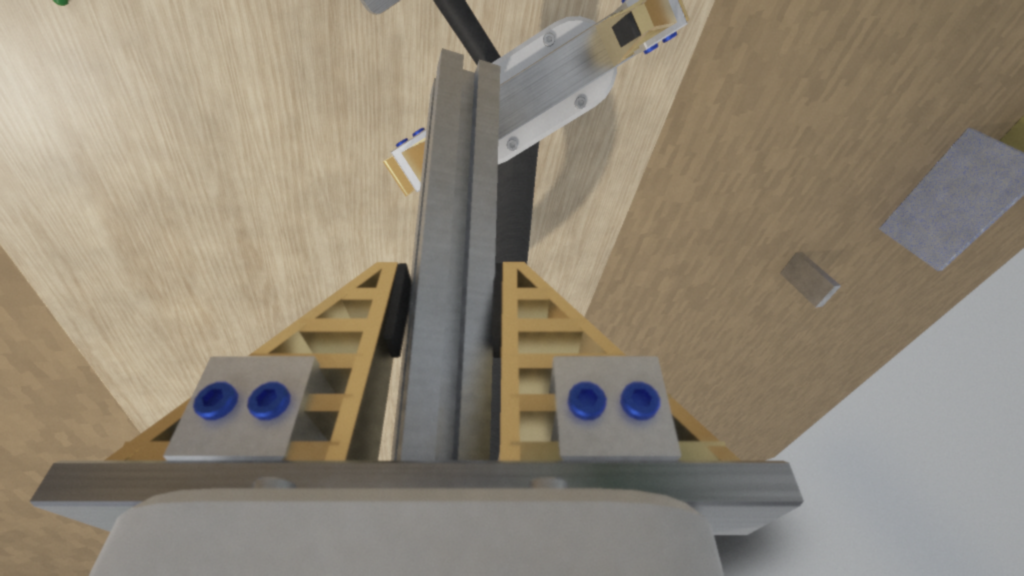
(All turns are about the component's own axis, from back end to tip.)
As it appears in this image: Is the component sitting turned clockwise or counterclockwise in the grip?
Clockwise
